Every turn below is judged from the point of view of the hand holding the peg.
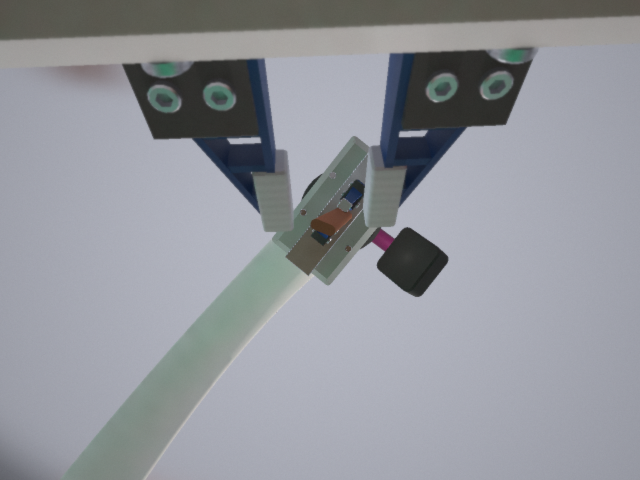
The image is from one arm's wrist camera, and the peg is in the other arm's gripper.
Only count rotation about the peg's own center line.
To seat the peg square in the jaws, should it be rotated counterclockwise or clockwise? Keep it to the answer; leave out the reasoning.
counterclockwise
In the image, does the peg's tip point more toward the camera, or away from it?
toward
